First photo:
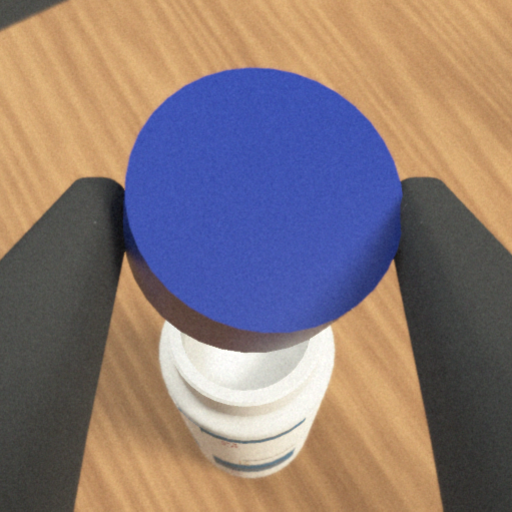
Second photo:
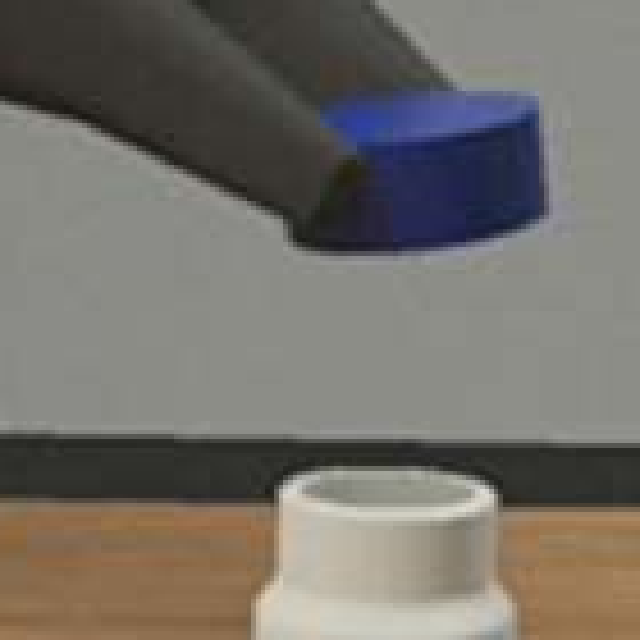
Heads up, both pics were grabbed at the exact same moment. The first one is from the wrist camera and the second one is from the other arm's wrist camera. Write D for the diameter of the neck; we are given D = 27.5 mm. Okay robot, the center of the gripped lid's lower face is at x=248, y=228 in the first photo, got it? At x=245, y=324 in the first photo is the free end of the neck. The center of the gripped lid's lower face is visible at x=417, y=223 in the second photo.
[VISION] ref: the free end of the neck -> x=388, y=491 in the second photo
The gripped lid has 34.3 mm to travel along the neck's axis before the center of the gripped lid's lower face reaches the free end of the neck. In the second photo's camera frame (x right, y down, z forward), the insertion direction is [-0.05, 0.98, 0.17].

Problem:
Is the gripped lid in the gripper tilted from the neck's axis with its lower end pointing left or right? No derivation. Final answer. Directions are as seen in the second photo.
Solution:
Right
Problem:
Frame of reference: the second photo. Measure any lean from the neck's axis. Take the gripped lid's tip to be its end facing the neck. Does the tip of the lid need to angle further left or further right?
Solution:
Further left
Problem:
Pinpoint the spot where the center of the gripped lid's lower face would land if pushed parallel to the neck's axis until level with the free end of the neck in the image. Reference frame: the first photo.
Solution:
x=251, y=306
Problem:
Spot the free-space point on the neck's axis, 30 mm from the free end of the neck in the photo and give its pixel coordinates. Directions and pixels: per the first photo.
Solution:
x=242, y=263
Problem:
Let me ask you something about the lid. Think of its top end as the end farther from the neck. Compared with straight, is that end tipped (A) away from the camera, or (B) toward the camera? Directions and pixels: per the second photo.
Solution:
B
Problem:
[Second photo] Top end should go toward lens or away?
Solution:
away
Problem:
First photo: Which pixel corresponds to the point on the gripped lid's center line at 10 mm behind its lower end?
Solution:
x=262, y=202
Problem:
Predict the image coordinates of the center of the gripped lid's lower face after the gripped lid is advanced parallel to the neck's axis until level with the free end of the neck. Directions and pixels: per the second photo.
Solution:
x=408, y=495
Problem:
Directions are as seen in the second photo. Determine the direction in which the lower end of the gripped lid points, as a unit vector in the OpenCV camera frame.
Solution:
[0.08, 0.95, 0.31]
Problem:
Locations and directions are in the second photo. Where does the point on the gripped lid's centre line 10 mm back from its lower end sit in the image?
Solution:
x=409, y=144
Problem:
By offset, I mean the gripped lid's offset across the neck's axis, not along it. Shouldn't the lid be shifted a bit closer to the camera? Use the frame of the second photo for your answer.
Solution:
No
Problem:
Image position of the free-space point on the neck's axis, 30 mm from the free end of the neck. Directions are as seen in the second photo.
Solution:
x=396, y=255
